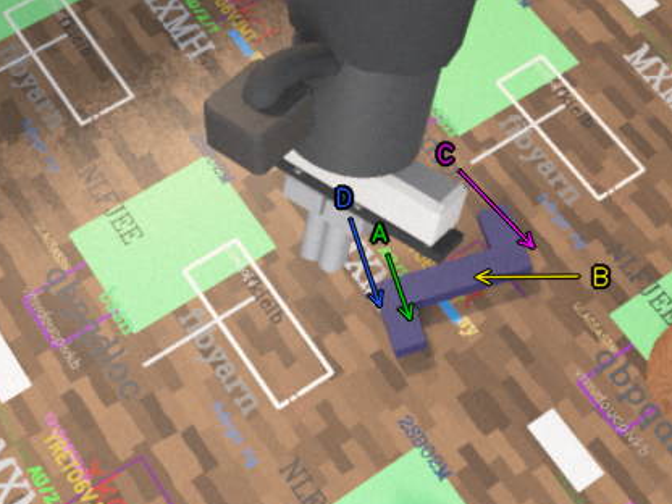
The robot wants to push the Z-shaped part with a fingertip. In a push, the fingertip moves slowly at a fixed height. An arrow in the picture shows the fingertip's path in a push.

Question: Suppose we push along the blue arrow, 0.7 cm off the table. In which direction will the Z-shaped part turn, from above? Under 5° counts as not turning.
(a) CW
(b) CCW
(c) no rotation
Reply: b
